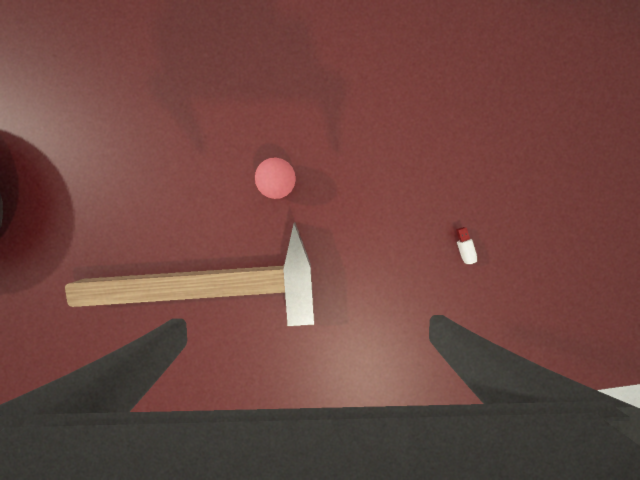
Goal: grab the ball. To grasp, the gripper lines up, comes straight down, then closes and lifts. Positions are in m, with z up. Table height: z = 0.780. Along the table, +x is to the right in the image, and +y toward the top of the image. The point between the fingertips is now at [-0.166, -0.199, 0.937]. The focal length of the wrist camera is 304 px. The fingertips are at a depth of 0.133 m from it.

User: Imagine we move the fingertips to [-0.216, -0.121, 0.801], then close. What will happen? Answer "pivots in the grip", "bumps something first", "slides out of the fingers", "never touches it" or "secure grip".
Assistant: secure grip
